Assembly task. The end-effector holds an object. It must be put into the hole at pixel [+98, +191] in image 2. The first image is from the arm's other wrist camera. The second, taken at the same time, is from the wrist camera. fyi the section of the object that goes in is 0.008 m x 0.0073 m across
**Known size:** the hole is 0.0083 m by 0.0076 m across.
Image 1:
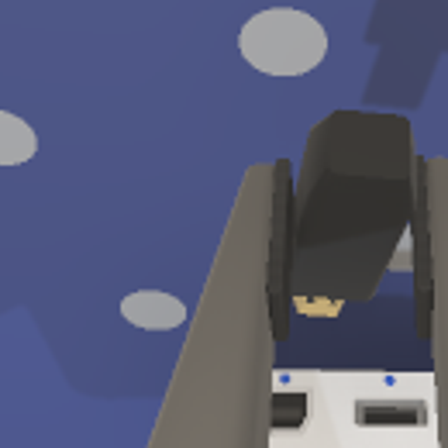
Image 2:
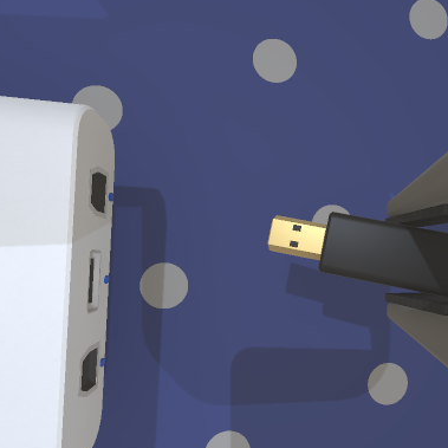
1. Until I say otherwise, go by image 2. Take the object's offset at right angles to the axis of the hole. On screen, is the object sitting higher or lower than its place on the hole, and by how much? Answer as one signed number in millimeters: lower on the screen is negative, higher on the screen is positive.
-6 mm

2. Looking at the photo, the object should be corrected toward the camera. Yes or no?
No

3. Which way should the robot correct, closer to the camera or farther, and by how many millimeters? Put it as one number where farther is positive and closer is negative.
+3 mm

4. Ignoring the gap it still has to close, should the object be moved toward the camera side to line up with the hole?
No

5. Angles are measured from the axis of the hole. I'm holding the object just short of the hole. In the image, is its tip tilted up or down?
Up

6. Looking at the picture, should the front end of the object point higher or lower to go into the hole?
lower

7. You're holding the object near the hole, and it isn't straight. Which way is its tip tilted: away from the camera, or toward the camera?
away

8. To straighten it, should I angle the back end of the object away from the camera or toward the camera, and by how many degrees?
Away from the camera, 15 degrees
